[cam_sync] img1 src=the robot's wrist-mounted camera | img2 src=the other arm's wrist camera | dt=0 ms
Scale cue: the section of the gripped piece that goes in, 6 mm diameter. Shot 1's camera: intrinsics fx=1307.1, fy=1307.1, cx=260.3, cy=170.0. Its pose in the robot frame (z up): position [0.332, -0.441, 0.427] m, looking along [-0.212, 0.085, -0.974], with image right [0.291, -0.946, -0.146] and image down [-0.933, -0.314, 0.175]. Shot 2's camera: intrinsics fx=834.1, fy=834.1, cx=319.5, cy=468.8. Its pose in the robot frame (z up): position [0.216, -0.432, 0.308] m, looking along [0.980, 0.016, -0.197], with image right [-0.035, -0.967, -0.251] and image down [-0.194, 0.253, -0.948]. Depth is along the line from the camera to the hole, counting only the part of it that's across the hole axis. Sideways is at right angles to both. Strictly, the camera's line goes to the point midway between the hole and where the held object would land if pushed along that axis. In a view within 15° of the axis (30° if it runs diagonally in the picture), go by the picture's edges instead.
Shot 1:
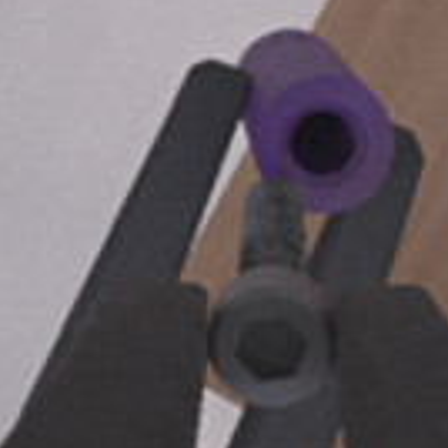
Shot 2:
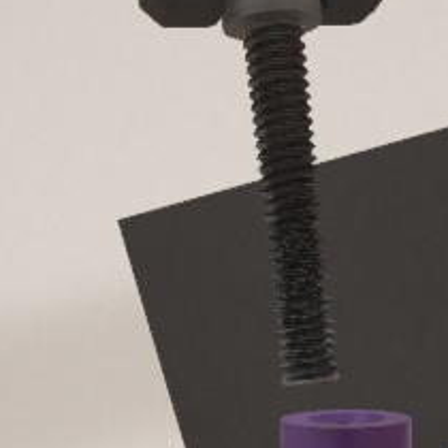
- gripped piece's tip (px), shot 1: (273, 204)
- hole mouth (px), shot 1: (324, 145)
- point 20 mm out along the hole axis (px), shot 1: (353, 197)
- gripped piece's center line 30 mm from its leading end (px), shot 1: (272, 309)
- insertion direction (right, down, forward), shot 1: [-0.08, -0.24, 0.97]
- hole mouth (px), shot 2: (346, 418)
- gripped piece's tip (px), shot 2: (310, 381)
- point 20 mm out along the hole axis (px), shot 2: (344, 230)
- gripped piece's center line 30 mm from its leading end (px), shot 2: (276, 64)
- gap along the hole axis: 4.6 mm
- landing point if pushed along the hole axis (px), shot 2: (311, 427)
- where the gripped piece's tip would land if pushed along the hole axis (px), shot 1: (269, 192)
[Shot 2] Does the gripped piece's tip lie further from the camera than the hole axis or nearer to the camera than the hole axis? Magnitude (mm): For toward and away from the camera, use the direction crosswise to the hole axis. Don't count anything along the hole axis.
nearer, 6.5 mm
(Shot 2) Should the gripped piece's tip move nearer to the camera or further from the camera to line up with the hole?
further
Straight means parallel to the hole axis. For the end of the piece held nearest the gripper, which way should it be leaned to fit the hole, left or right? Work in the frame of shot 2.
right
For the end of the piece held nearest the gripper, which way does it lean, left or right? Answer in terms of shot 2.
left
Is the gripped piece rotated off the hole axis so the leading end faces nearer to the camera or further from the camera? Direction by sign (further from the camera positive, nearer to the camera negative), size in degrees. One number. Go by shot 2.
2
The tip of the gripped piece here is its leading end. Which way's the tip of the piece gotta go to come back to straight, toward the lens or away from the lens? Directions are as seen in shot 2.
Toward
